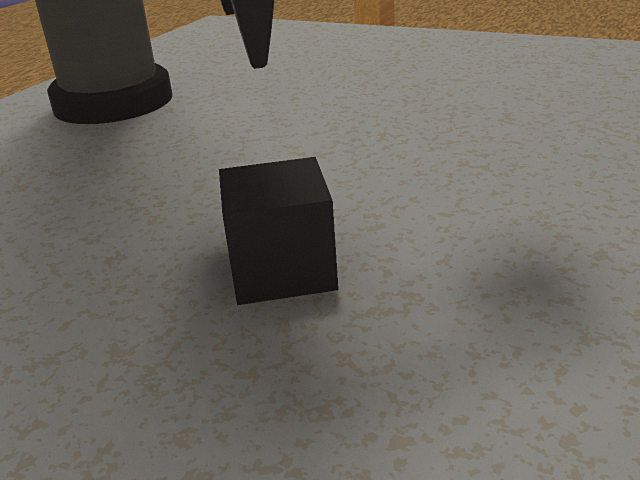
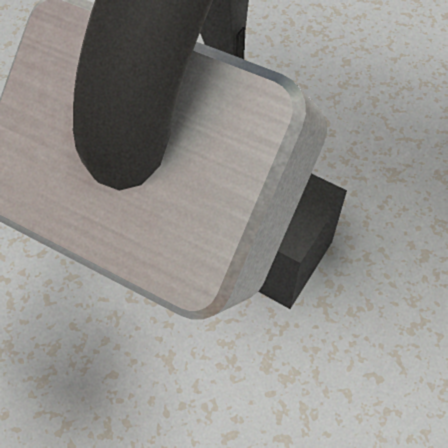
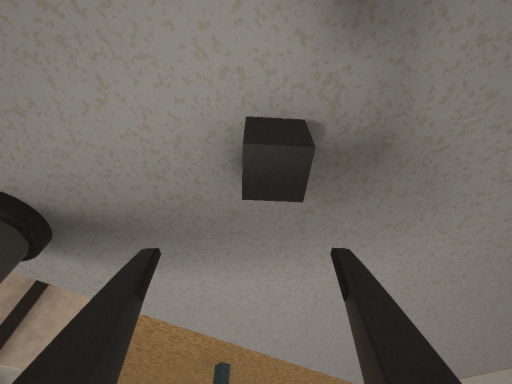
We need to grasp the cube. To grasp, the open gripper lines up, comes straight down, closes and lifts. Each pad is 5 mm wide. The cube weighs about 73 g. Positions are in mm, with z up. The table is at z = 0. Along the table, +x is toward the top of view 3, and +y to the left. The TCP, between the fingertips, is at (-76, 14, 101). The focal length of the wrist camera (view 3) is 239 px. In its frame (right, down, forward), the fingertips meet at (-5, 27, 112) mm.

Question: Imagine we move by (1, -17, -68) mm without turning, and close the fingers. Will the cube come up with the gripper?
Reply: Yes

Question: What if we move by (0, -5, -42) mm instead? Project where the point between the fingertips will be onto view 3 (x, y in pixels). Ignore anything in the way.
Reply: (256, 194)

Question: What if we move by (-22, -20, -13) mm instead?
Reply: (282, 256)

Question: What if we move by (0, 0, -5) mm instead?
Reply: (245, 242)

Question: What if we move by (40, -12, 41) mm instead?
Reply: (283, 287)
